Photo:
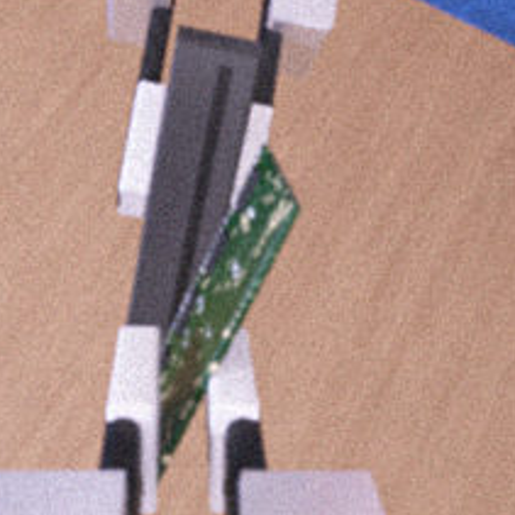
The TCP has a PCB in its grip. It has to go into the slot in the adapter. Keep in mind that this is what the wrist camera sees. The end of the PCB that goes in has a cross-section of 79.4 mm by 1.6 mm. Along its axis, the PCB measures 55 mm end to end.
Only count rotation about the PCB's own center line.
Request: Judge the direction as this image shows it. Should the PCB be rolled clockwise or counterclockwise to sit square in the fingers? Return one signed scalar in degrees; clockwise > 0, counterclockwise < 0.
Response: -25
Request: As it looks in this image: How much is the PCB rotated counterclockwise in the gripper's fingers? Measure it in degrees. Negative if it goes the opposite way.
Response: -25
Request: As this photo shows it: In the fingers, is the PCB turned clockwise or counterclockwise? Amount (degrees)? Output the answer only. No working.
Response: clockwise, 25°
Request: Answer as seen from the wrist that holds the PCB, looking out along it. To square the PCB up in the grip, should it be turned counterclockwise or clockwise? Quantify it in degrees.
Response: counterclockwise, 25°
